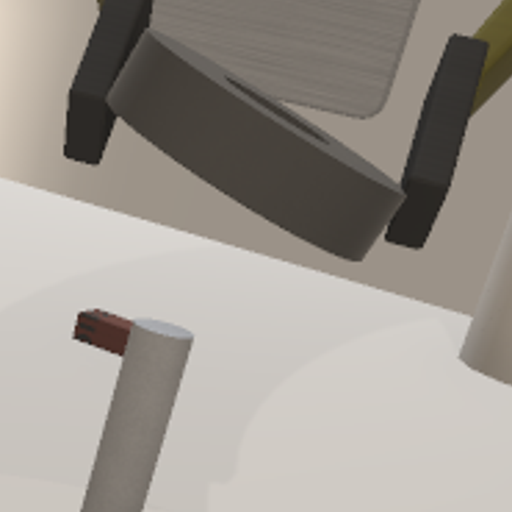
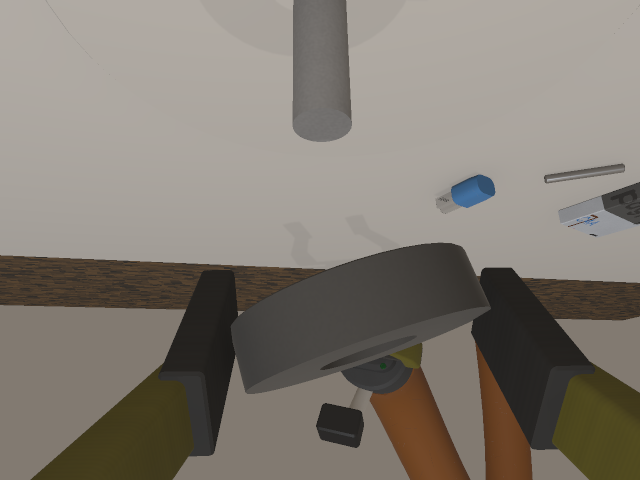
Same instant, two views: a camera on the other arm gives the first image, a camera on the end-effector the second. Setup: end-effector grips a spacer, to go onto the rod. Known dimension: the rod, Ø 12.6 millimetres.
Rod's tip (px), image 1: x=163, y=328
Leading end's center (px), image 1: x=233, y=178
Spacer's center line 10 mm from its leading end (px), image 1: x=266, y=128
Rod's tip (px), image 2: x=322, y=125
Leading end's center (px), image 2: x=348, y=295
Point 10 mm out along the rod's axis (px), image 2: x=323, y=167
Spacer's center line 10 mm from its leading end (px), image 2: x=363, y=338
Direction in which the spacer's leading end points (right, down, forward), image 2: [-0.31, -0.89, 0.33]
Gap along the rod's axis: 32.6 mm
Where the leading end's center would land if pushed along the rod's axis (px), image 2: x=343, y=168
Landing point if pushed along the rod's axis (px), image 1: x=182, y=354

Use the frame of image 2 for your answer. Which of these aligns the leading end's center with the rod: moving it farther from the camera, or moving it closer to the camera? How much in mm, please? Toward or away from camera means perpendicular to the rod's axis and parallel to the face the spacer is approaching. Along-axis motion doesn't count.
19.0 mm closer

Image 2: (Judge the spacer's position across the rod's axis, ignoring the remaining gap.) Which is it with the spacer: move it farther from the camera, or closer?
Move it closer to the camera, 19.0 mm.

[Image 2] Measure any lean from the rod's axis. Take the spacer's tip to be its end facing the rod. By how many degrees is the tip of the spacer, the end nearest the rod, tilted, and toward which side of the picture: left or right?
17° to the left

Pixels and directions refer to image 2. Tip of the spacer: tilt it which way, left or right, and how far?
17° to the right

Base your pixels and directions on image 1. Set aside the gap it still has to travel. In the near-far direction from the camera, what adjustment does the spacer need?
Move it farther from the camera.
